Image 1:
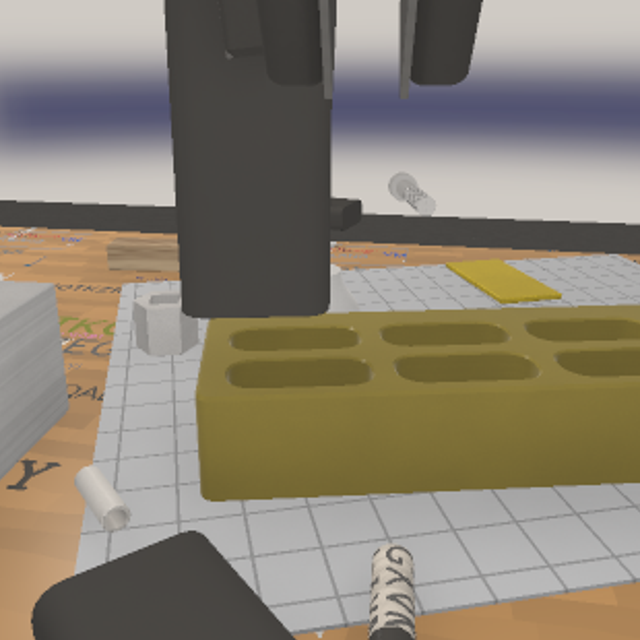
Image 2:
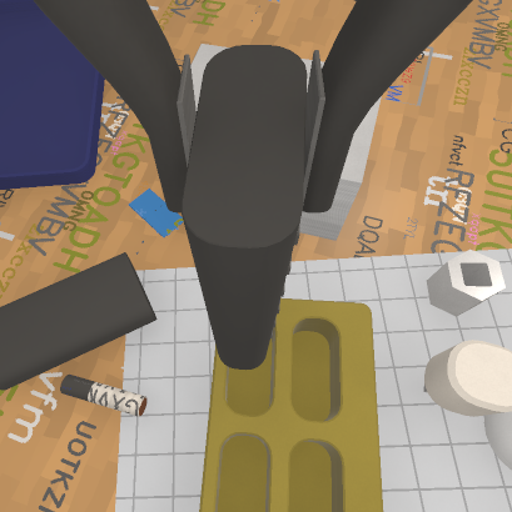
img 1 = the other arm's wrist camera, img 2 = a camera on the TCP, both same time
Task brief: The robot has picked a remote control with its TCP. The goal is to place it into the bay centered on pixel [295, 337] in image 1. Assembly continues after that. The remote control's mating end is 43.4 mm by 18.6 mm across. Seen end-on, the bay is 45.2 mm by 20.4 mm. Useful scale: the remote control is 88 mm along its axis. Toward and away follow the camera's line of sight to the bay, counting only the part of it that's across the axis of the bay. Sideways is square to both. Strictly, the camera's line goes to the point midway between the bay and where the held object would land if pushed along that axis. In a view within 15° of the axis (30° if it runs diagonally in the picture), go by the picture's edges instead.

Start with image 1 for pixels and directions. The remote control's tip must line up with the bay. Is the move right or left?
right
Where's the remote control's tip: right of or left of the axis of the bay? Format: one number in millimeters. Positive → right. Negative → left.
-12.4
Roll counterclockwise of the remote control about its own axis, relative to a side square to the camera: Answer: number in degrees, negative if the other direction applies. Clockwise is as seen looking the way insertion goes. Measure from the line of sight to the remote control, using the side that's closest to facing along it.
-1
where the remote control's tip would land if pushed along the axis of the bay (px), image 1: x=258, y=377
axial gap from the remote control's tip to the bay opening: 23.0 mm
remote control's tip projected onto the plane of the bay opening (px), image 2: x=244, y=333
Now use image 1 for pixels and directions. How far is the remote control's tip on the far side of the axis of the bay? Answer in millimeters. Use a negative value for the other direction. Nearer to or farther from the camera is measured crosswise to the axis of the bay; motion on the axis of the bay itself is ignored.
-31.9
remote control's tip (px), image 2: x=245, y=315
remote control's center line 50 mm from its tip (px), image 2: x=246, y=249
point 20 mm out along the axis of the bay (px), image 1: x=295, y=283
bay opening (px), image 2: x=316, y=366
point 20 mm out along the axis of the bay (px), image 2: x=326, y=355
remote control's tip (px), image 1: x=256, y=306
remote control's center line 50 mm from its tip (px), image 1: x=252, y=135
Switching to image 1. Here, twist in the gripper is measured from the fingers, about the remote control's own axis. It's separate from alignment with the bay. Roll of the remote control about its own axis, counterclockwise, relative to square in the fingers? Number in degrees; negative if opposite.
-3
